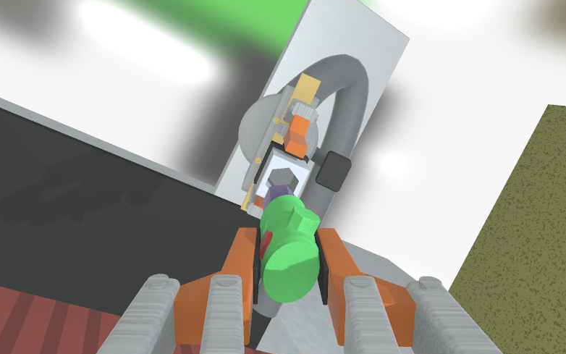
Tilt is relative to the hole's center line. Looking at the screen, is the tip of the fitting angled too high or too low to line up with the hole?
Too high
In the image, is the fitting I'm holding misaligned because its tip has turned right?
No
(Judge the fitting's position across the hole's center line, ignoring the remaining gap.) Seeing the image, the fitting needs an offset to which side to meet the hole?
The right
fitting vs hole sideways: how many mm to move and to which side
2 mm, right
